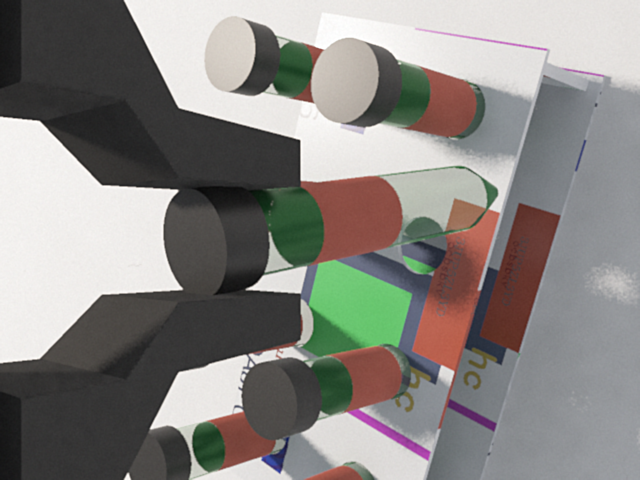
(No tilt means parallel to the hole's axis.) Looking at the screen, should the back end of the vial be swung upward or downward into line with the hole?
upward
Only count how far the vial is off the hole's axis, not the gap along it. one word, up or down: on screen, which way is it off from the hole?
up
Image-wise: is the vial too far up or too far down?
Too far up
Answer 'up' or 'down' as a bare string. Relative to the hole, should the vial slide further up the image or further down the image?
down
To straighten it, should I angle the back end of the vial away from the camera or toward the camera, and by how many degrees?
Toward the camera, 6.0 degrees
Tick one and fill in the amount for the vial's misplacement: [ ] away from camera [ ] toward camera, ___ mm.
Toward camera, 22.6 mm
